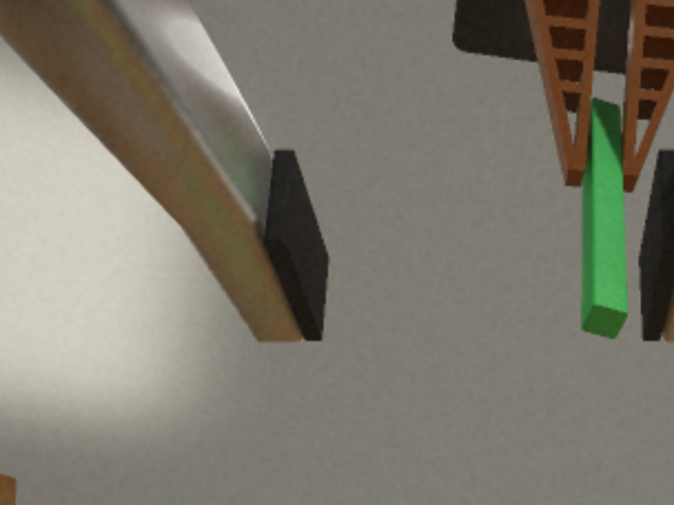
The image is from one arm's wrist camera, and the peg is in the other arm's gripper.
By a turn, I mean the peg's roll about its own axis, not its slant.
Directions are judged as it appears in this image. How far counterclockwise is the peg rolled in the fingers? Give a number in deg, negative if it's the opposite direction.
-14
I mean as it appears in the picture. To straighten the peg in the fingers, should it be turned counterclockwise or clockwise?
Counterclockwise
